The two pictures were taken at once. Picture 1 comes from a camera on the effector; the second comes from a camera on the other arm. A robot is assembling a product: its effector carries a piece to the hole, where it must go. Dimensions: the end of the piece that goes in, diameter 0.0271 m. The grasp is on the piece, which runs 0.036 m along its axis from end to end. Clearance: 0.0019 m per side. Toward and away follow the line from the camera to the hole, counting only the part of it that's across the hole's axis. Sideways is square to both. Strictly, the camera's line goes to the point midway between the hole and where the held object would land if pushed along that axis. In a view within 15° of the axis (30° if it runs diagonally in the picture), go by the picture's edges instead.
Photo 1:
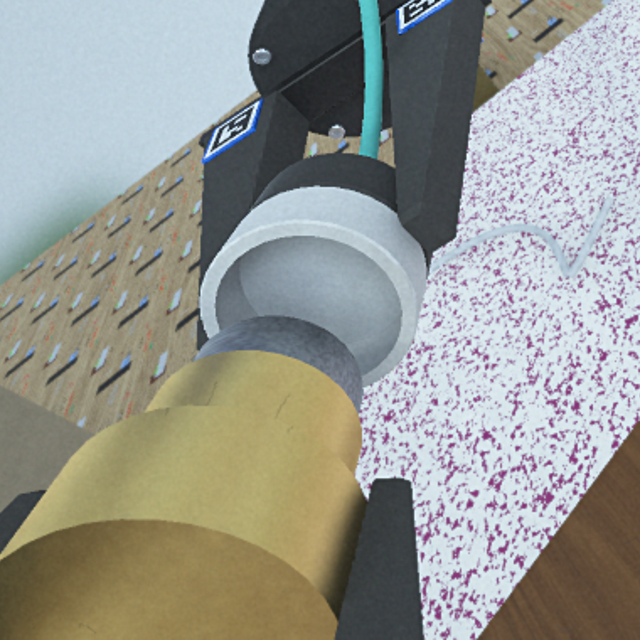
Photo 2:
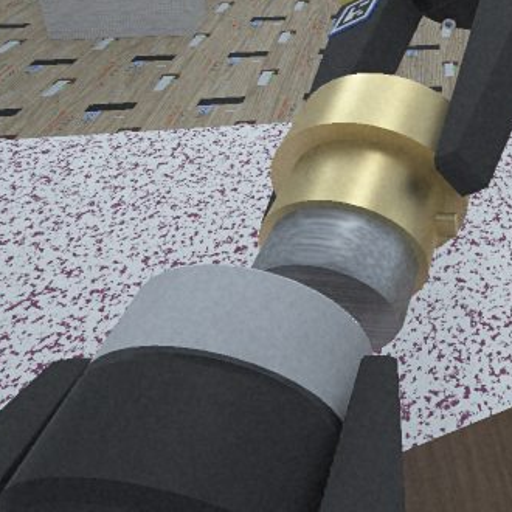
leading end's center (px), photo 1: (280, 381)
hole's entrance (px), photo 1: (309, 314)
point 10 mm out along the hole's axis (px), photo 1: (289, 360)
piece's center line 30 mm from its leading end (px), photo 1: (188, 587)
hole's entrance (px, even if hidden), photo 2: (256, 335)
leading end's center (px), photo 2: (321, 312)
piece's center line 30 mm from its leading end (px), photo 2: (380, 165)
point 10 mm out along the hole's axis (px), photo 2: (286, 272)
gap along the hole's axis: 6.5 mm
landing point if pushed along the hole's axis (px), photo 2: (304, 355)
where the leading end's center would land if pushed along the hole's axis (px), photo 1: (294, 350)
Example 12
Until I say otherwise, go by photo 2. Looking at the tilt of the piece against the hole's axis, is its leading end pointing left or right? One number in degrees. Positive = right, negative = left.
0
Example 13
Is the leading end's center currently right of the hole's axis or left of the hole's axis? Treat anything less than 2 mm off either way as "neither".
right
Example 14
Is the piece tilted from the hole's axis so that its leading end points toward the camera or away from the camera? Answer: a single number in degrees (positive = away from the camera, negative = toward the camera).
0
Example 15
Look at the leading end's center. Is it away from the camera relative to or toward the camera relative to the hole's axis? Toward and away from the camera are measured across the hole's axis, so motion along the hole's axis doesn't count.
away
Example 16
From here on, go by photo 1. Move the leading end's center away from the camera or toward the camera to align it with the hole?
toward
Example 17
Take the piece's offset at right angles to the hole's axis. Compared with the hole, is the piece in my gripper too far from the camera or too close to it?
It's too far from the camera.
